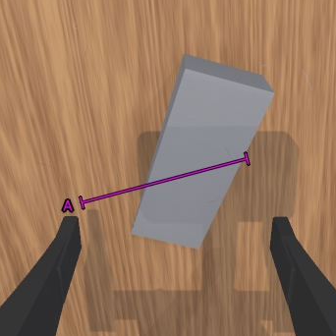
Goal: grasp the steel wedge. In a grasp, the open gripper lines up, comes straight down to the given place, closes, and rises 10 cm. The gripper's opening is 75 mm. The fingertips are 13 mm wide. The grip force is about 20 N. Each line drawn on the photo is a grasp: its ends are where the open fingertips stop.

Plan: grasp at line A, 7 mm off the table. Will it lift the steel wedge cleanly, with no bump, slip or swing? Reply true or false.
false
